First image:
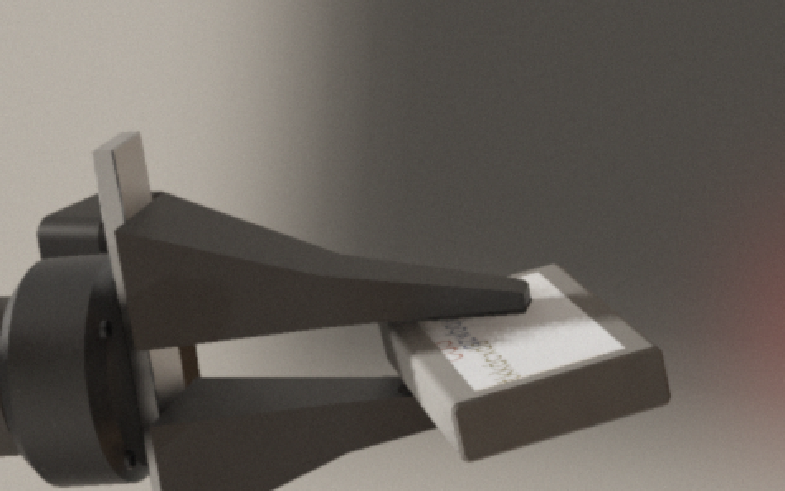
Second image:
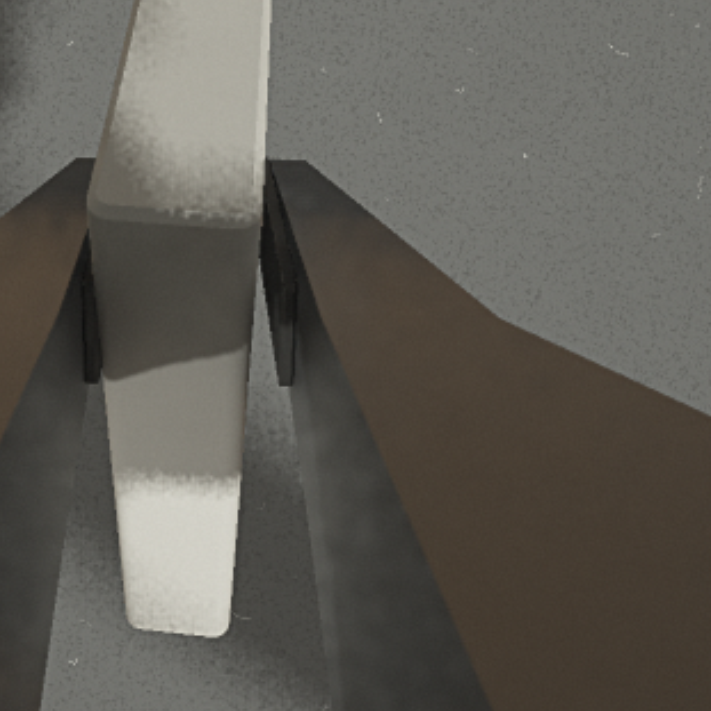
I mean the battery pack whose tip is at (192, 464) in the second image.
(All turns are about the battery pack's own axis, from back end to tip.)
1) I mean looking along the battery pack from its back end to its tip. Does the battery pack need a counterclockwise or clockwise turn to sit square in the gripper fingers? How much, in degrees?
counterclockwise, 5°
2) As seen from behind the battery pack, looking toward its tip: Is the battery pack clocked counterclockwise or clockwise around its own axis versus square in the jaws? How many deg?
clockwise, 5°
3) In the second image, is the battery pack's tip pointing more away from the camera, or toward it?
away
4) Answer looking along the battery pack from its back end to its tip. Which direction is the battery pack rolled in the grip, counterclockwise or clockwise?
clockwise
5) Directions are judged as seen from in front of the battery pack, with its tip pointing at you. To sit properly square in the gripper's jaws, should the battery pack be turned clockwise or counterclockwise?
clockwise
